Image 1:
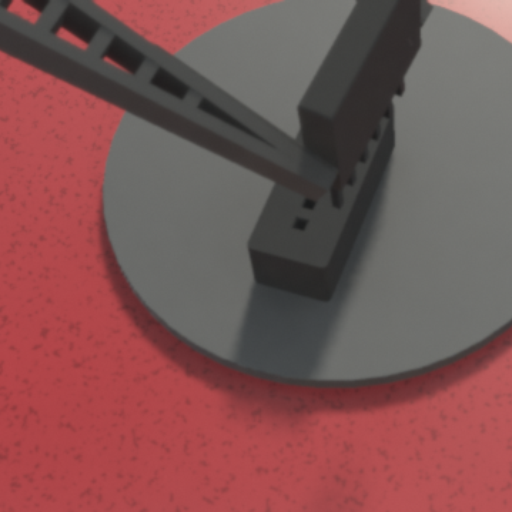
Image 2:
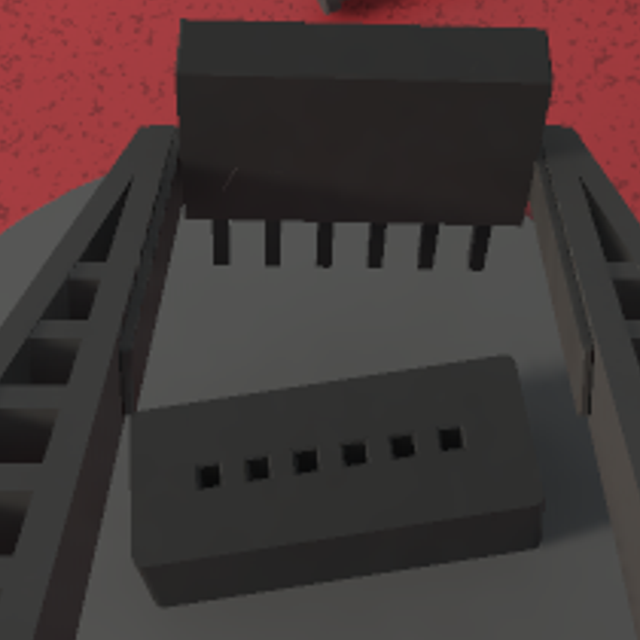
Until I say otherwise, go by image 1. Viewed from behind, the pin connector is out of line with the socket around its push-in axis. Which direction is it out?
Clockwise

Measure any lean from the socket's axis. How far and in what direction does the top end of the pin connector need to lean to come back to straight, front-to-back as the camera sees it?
7.0° away from the camera

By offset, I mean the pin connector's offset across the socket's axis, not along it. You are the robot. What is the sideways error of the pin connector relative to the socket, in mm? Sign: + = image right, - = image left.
+9.1 mm

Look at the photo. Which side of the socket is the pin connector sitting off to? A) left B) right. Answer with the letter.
B

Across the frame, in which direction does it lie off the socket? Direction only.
right

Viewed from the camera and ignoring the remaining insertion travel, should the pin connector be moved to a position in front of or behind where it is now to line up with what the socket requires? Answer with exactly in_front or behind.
behind
